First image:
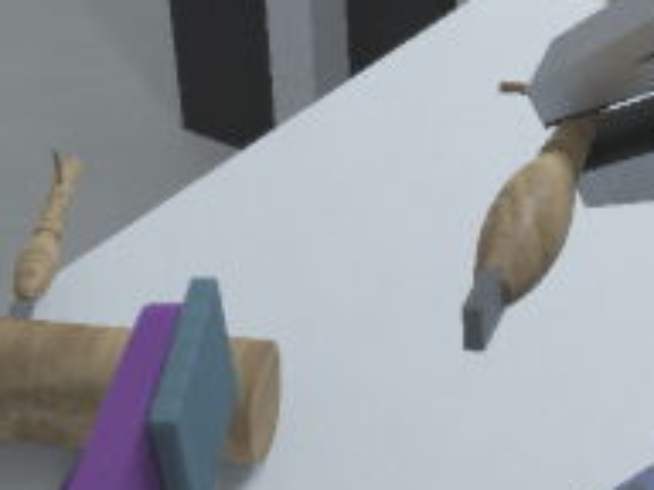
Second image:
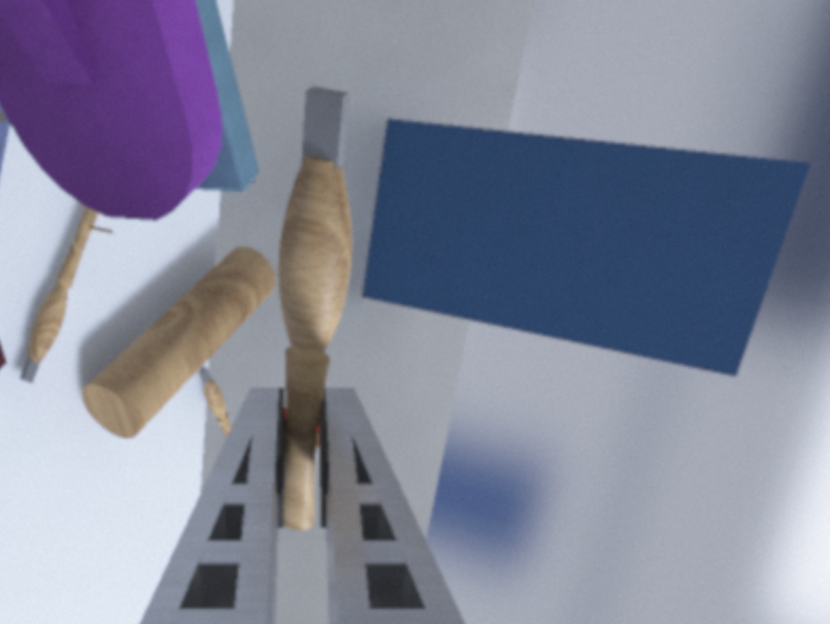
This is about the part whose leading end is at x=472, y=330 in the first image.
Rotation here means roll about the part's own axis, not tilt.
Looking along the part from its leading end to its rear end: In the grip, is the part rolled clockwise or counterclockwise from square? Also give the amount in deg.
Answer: 24 degrees clockwise
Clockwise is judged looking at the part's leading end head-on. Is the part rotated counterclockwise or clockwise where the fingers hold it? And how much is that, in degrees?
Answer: 24 degrees clockwise
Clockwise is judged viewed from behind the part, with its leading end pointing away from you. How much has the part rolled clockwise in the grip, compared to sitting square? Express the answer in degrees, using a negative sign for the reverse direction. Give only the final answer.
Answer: -24
